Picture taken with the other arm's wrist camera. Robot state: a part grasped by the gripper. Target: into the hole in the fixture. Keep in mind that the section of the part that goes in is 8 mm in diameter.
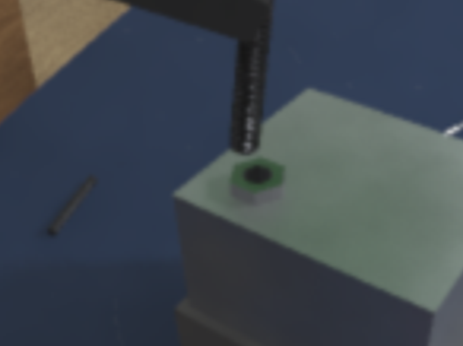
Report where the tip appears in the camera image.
(244, 146)
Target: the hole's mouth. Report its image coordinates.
(257, 174)
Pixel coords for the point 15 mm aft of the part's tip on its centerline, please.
(248, 98)
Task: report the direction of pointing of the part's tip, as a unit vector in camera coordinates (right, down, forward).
[-0.10, 0.75, 0.66]
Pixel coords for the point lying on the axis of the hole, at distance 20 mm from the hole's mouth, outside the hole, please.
(254, 111)
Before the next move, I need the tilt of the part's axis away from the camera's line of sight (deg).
52
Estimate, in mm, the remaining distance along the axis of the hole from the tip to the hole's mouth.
11.7 mm
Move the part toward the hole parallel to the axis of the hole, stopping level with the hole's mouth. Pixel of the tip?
(246, 182)
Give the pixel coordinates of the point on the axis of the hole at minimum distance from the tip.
(256, 138)
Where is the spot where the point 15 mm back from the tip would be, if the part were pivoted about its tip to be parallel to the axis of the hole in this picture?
(241, 96)
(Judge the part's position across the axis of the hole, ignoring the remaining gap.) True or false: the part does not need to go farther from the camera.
False
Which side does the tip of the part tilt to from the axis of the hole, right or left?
Left
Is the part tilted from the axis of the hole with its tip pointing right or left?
Left
